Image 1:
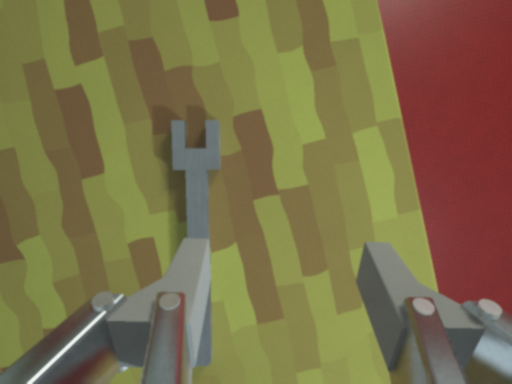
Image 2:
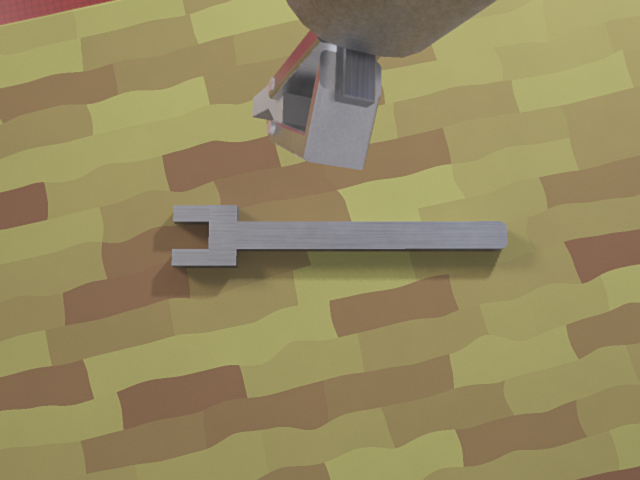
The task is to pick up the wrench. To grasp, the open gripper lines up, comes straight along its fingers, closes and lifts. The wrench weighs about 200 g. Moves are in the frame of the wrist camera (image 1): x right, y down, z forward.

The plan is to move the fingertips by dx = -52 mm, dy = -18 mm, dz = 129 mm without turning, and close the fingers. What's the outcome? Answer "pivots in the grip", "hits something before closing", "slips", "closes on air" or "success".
success
